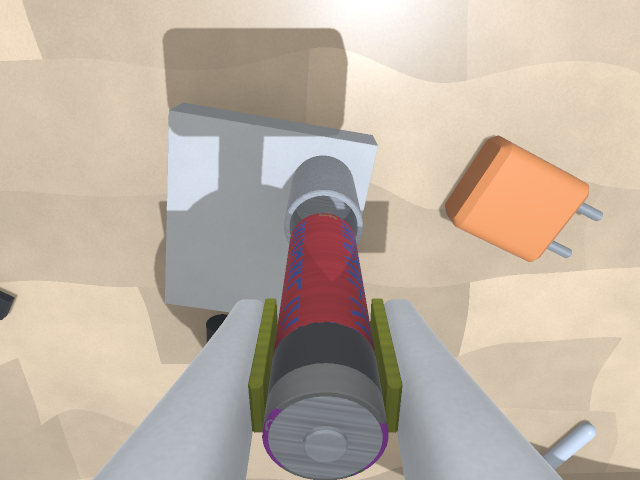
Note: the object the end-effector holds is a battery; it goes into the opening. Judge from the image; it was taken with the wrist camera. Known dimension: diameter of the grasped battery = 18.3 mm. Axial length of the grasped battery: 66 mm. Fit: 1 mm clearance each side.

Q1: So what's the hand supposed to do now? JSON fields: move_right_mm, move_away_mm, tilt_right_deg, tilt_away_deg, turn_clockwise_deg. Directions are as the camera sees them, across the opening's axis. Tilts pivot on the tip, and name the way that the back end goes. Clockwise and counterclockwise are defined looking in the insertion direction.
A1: {"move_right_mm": 0.3, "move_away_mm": -0.1, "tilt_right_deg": 0, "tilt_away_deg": 0, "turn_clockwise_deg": 0}
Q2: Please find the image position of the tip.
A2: (322, 243)
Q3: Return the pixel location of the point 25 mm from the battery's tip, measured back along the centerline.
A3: (323, 291)
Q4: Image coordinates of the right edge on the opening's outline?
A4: (357, 227)
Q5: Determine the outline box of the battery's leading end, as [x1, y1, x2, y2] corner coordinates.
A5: [289, 212, 355, 272]
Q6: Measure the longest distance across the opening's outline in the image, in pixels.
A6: 68
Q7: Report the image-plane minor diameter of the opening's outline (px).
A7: 62
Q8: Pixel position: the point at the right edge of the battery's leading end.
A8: (355, 242)
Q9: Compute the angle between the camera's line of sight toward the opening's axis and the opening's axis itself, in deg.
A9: 24
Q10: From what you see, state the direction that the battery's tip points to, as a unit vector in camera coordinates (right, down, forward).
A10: [0.00, -0.43, 0.90]
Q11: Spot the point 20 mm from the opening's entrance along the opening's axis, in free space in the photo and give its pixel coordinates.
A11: (324, 259)
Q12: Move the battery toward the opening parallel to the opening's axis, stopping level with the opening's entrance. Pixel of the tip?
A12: (322, 228)
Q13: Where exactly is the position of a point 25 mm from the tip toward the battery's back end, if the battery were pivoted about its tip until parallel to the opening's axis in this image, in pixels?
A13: (323, 291)
